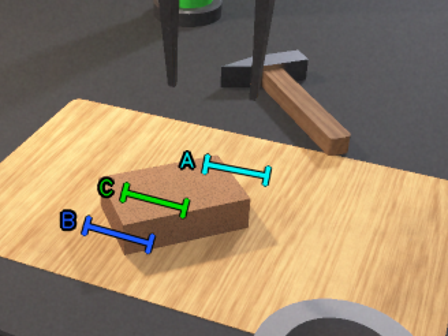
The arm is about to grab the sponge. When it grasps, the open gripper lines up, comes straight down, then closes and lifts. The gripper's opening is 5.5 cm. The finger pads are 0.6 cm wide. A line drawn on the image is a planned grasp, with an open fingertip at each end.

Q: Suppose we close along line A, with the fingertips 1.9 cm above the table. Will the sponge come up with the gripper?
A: No.
